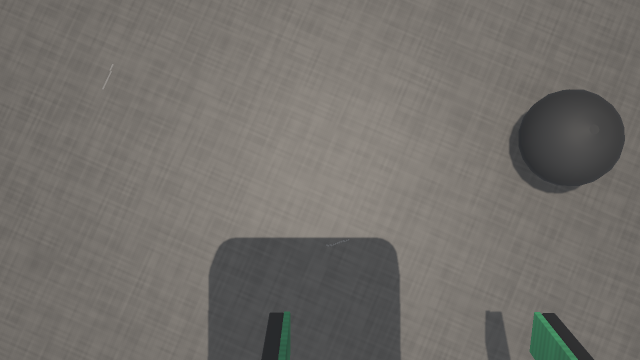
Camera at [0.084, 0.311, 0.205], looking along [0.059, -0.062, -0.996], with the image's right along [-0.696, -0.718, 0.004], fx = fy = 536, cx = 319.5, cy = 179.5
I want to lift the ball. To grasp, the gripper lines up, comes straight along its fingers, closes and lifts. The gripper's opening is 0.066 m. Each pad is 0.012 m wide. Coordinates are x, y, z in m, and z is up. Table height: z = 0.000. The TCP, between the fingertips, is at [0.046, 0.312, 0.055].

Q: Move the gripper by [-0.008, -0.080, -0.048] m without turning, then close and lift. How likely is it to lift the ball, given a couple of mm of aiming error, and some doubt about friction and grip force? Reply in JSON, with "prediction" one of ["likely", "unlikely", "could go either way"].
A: {"prediction": "could go either way"}

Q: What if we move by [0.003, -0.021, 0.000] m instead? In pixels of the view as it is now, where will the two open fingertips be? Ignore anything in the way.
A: [337, 270] and [575, 271]

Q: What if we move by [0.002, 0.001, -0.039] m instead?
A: [289, 305] and [480, 306]

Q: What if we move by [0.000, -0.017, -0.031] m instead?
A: [331, 277] and [528, 277]

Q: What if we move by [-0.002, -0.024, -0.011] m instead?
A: [355, 269] and [577, 270]

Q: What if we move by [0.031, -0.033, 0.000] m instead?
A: [298, 167] and [532, 168]
